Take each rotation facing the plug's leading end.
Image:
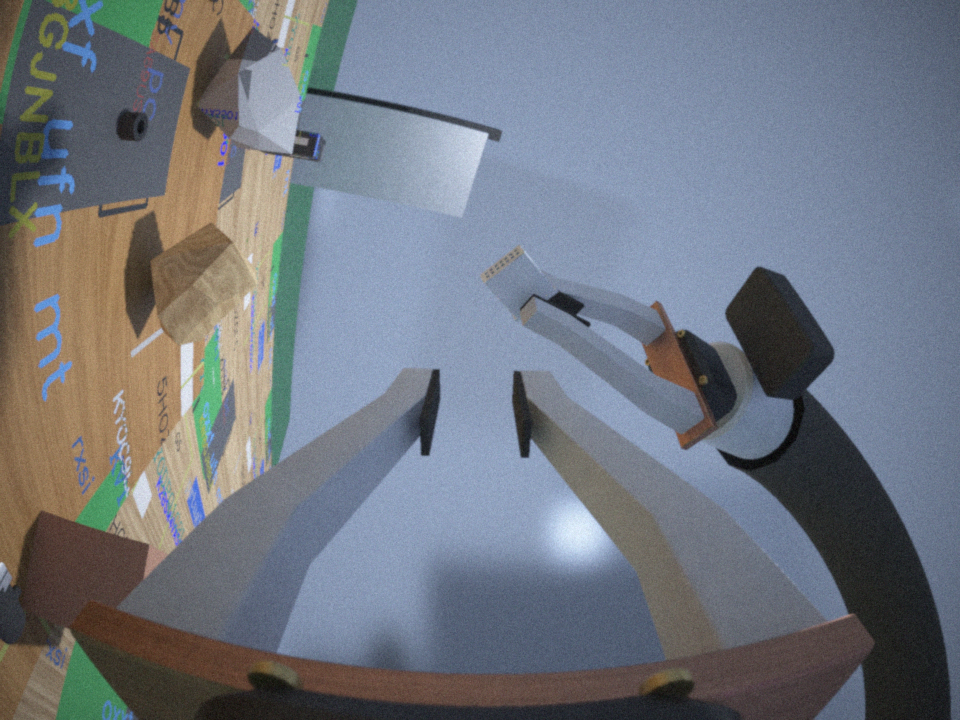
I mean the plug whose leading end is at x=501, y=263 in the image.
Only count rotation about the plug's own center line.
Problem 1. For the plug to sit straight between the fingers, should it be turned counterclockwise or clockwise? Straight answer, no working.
clockwise
